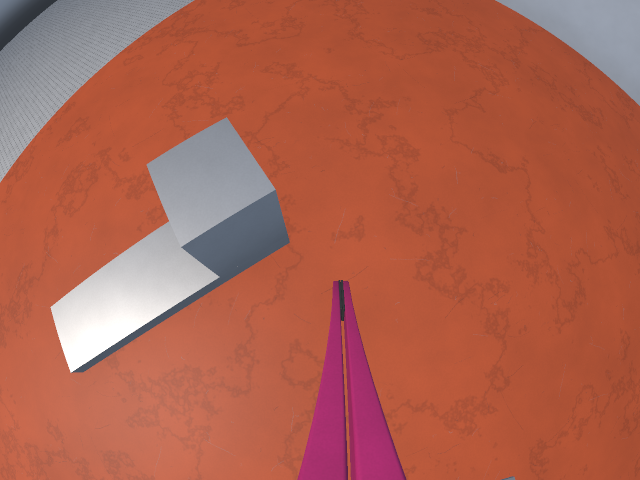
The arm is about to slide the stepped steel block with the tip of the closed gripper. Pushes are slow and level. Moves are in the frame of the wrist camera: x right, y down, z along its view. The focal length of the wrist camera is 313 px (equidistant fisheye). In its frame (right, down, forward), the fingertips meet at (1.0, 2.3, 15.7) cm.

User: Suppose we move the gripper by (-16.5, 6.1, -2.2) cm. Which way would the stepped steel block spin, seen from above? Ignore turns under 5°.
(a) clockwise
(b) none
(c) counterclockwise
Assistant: b
